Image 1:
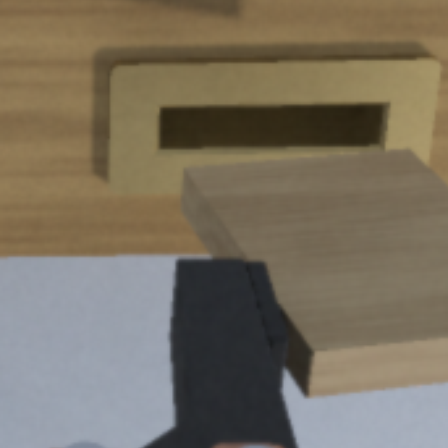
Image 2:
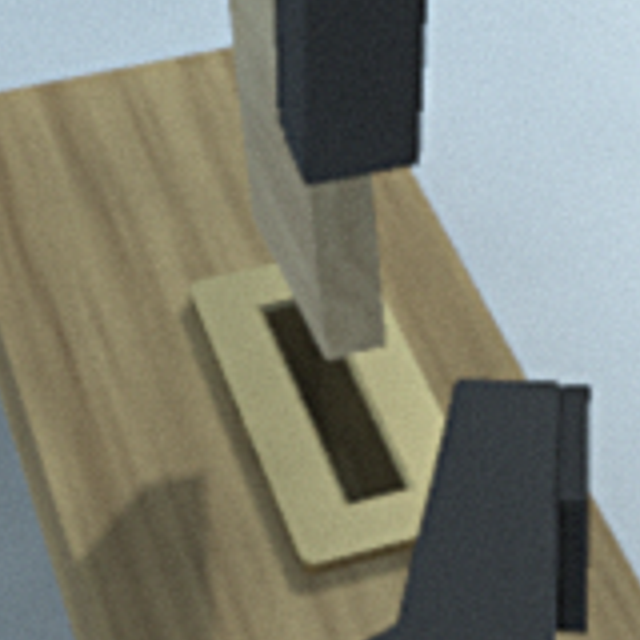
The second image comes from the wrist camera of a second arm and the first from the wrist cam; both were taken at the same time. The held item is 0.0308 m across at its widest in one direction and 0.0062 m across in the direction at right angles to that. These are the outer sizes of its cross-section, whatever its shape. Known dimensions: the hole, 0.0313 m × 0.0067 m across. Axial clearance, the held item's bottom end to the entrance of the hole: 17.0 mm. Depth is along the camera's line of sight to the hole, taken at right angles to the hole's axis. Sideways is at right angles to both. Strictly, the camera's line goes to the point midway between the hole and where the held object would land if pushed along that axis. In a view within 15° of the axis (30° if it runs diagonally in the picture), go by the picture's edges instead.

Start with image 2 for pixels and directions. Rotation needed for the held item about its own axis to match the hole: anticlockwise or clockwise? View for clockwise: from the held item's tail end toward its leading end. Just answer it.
anticlockwise

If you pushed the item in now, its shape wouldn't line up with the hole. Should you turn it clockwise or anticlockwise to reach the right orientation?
Turn it anticlockwise.

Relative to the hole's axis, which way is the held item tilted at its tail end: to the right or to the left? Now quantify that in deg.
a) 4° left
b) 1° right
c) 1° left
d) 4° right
a

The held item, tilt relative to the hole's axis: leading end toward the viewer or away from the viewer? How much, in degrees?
toward, 11°

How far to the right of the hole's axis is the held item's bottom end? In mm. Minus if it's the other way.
-1.5

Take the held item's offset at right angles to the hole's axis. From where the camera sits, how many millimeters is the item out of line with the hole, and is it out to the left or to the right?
1.5 mm, to the left

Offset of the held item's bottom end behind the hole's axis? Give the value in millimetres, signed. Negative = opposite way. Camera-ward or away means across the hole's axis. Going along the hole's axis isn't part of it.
-0.3
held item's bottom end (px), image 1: [294, 178]
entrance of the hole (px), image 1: [270, 128]
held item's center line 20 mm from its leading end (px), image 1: [360, 256]
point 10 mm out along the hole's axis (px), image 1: [283, 162]
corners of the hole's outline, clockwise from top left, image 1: [159, 109], [385, 105], [380, 148], [158, 151]
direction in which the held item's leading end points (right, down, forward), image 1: [-0.17, -0.44, 0.88]
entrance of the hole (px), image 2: [332, 393]
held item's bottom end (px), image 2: [316, 280]
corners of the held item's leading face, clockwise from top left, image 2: [253, 220], [307, 208], [386, 347], [326, 361]
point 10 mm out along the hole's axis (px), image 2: [331, 327]
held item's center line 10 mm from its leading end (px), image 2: [308, 197]
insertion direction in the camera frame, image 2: [-0.04, 0.77, 0.64]
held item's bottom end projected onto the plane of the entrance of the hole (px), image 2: [319, 395]
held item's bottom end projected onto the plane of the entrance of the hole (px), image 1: [272, 119]

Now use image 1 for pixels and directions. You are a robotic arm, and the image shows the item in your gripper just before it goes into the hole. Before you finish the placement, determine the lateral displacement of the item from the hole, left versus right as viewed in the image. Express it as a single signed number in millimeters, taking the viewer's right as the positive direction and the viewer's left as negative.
+0.7 mm

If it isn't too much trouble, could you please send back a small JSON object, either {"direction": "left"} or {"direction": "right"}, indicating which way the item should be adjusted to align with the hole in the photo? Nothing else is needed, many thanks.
{"direction": "left"}
